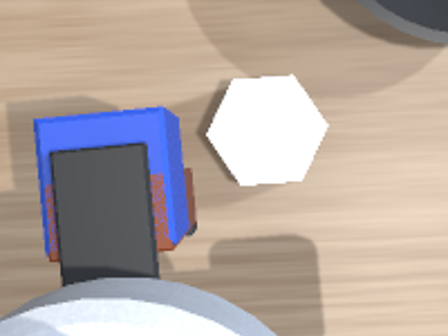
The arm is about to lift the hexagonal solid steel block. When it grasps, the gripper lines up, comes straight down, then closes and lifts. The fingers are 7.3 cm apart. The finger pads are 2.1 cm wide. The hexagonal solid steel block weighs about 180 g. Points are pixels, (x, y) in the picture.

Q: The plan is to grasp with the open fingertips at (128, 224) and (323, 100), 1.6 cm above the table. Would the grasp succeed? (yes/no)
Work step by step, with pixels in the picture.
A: Way in: clear.
The fingers overlap it by 0.9 cm from their tips.
Width at the pads: 3.2 cm
Once gripped, the pads press on it head-on.
Weight: about 180 g
Center of mass: (266, 131), 0.2 cm horizontally from the middle of where it's gripped
The pads can hold that.
Answer: yes
